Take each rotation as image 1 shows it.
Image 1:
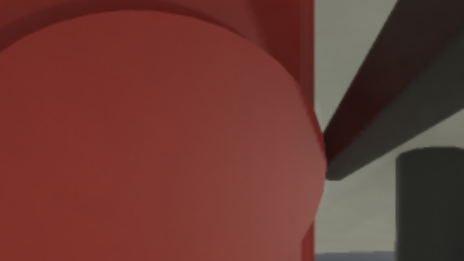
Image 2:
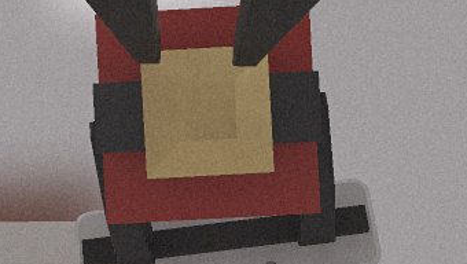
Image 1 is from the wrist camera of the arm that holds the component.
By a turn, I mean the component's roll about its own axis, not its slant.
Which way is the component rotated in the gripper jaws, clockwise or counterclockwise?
counterclockwise

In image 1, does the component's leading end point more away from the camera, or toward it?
away
